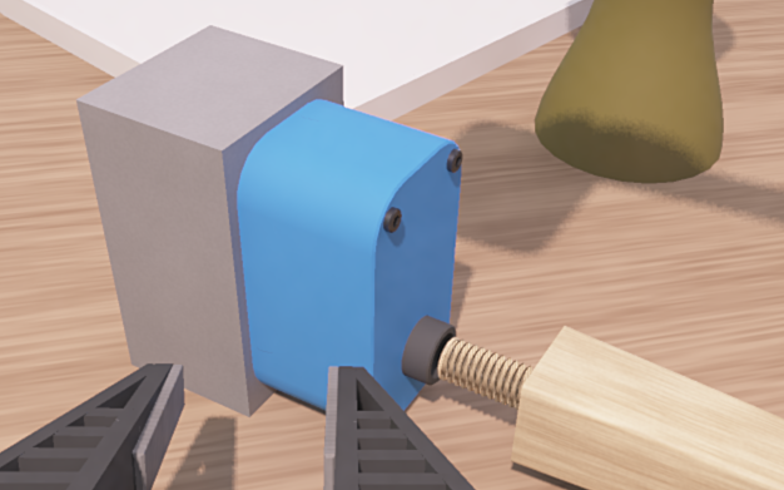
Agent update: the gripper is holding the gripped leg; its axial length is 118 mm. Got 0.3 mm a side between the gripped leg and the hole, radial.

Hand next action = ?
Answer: It's lined up and straight, so slide it straight in.
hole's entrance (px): (442, 355)
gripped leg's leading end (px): (447, 357)
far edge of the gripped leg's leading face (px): (453, 360)
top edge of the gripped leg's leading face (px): (455, 337)
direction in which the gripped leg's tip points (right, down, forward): [-0.88, -0.35, 0.31]
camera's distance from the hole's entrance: 21.5 cm
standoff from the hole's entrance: 1 mm
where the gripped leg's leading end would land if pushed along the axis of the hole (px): (442, 355)
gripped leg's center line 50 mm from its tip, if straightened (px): (668, 445)
